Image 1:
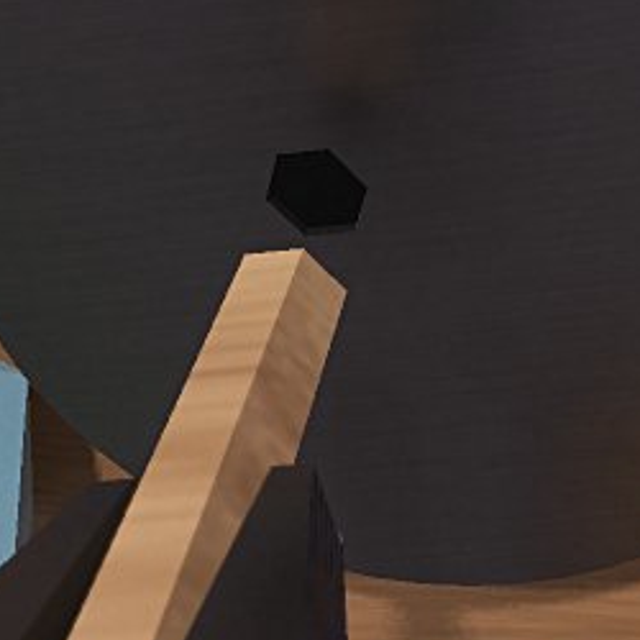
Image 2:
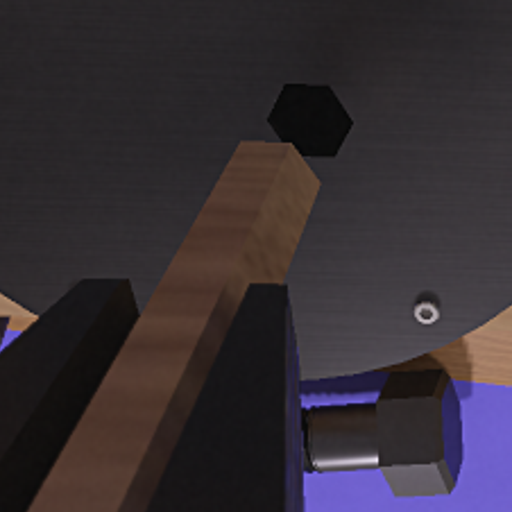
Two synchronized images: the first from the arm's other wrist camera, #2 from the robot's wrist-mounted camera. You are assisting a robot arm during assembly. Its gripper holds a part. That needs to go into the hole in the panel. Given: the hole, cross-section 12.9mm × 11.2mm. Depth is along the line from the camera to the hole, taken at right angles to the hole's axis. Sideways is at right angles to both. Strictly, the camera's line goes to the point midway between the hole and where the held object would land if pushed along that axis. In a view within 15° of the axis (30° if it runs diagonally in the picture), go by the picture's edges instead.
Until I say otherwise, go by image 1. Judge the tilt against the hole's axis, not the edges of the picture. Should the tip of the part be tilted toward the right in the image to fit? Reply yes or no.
no

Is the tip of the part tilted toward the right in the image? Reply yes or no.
yes

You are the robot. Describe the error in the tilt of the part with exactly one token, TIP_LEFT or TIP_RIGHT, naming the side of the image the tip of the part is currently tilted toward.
TIP_RIGHT

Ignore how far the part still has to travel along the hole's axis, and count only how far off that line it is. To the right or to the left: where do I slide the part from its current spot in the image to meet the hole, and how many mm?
To the left, 0.6 mm

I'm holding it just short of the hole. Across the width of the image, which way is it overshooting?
To the right.

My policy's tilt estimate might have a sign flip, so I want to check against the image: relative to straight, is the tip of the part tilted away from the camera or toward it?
The tip is tilted away from the camera.
